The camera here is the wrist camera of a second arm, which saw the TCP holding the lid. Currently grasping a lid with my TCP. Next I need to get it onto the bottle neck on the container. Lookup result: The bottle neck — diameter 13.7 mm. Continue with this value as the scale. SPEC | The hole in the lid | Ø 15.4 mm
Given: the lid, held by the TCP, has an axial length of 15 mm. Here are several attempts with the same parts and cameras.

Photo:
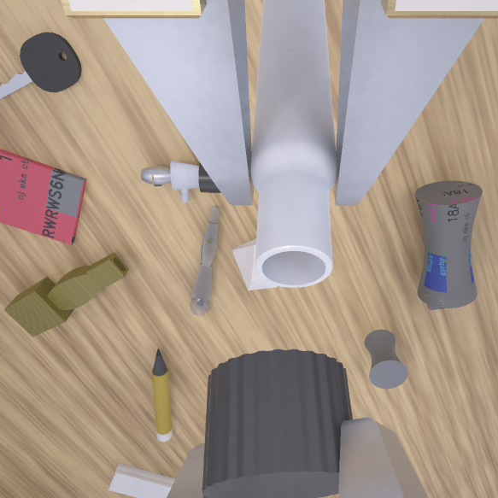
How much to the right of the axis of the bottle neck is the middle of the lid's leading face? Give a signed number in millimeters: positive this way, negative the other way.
-2.4
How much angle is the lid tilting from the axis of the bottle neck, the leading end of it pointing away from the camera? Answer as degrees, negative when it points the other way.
2
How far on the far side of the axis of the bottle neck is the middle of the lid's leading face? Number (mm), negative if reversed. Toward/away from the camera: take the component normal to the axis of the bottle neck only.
-1.3
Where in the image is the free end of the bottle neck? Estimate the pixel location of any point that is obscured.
(293,269)
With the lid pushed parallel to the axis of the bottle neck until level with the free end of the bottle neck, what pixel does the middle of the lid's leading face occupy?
(280,264)
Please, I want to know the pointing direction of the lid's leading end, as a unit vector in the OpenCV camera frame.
[-0.06, -0.79, 0.61]

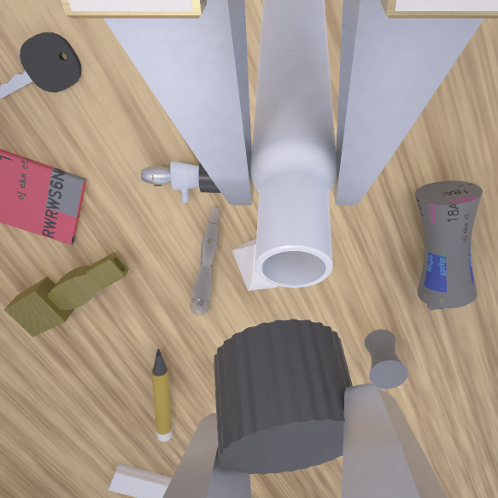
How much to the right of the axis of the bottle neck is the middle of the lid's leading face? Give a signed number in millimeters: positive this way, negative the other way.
-2.4
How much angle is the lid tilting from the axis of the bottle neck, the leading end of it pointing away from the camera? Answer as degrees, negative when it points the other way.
6
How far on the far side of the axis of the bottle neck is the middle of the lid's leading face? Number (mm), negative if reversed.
1.5
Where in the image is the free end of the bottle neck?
(293,269)
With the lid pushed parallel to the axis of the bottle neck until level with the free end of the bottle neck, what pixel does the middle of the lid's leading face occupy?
(280,273)
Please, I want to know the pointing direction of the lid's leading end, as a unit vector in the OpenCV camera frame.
[-0.16, -0.74, 0.66]

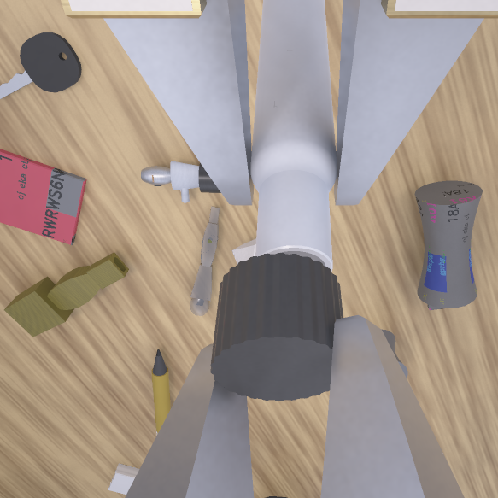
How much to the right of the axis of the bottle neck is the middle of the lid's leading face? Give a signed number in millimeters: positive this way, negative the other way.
-2.3
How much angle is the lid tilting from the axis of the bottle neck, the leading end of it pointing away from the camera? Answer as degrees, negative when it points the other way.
7
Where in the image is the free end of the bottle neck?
(293,269)
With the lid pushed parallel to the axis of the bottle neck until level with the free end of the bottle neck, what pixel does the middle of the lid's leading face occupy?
(280,269)
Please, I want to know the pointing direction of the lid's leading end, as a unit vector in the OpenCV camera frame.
[-0.01, -0.74, 0.67]

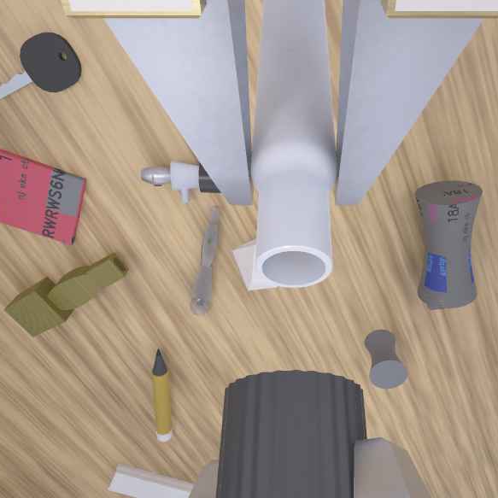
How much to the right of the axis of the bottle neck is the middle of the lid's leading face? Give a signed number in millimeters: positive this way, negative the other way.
0.0
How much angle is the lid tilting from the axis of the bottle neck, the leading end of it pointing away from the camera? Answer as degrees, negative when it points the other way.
0
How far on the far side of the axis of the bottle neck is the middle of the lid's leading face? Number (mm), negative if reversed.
0.0
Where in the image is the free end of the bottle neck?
(293,269)
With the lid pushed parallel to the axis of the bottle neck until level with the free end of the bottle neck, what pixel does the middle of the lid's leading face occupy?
(293,269)
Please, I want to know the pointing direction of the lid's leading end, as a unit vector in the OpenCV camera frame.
[0.00, -0.81, 0.58]
